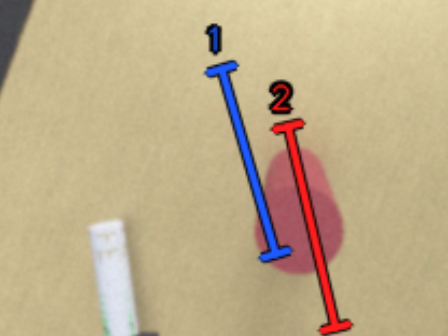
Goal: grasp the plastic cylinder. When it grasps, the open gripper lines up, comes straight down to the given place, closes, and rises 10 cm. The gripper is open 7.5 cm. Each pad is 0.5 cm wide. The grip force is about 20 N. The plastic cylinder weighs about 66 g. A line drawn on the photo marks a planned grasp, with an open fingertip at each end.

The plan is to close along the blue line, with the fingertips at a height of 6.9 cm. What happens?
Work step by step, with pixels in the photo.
Open fingertips: (221, 69) and (275, 254)
Way in: clear.
The fingers overlap it by 4.4 cm from their tips.
They only catch its edge, so the first finger pushes it aside.
Answer: A finger catches its edge, and pushes it aside.
